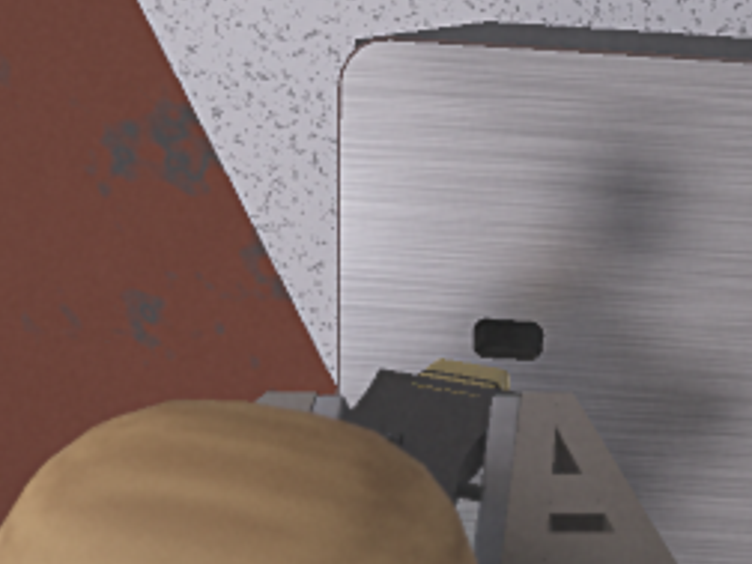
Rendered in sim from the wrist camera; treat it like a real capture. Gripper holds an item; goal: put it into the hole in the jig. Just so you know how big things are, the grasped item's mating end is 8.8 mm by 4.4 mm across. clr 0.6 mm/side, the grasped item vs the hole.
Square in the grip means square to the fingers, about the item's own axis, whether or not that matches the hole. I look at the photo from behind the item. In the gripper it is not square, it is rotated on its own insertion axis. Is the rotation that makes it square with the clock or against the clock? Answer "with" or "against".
against
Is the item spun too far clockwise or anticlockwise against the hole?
clockwise
